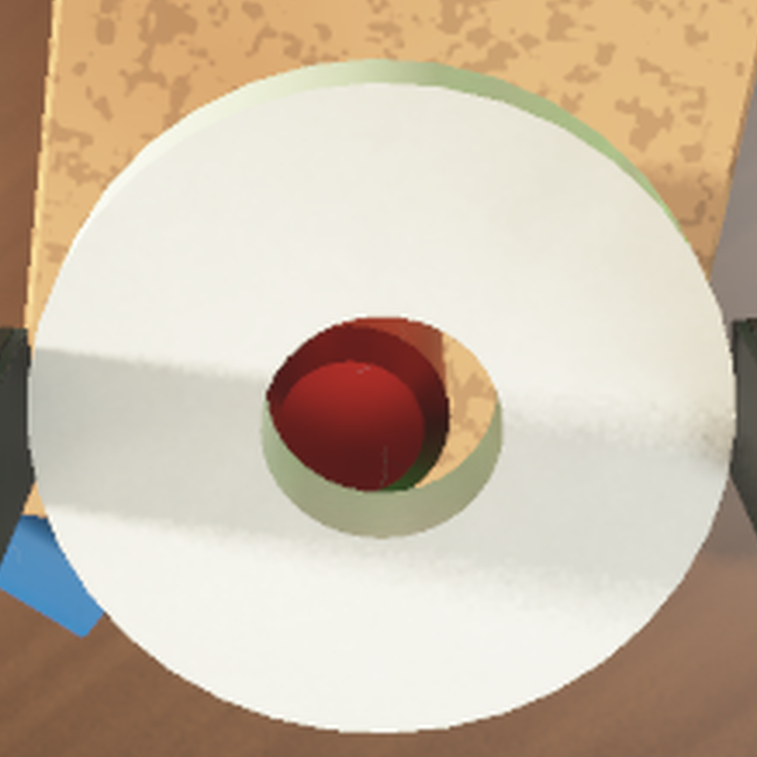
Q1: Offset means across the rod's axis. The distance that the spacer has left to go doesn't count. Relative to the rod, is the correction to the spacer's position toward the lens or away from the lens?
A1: Away from the lens

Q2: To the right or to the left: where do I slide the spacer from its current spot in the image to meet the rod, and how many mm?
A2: To the left, 2 mm

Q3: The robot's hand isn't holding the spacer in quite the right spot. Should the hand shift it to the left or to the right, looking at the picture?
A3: It should shift it to the left.
